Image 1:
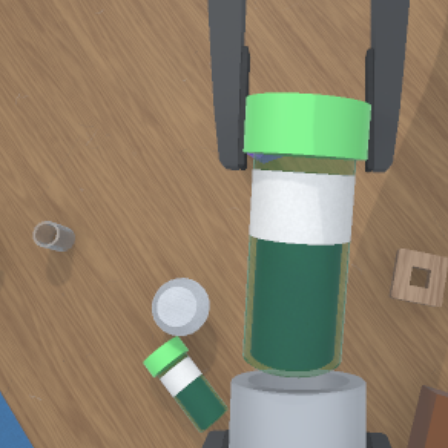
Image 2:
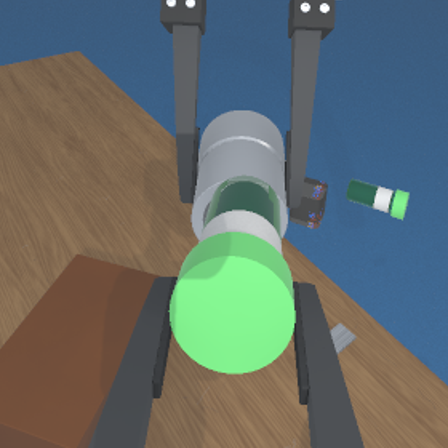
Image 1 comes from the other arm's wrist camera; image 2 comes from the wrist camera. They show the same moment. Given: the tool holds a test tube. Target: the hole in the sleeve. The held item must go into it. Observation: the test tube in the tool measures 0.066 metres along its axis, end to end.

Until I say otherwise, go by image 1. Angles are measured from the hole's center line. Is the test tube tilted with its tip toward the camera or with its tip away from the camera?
It's tilted 13.0° with its tip away from the camera.

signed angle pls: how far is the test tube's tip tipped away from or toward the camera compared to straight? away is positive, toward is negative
+13.0°

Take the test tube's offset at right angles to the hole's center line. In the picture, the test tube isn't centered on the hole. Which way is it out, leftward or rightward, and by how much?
Leftward, 2 mm

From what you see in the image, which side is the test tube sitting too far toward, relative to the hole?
The left

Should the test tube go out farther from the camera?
Yes

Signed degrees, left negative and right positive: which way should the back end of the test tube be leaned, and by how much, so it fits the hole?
-2.7°

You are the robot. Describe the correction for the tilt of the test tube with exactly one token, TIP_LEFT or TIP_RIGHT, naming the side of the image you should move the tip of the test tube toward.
TIP_RIGHT
